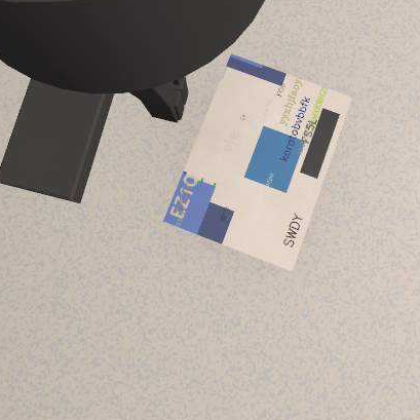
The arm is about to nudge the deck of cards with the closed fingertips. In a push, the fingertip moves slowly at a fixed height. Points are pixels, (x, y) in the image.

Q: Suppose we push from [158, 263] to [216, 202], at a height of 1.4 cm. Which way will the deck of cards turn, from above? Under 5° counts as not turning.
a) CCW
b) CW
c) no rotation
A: c
